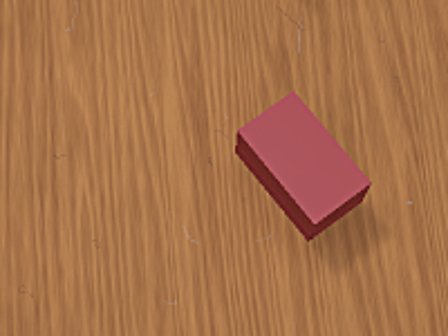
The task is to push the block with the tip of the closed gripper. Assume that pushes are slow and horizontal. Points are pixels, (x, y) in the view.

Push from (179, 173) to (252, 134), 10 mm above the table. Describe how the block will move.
It slides, and turns clockwise by about 20° (seen from above).
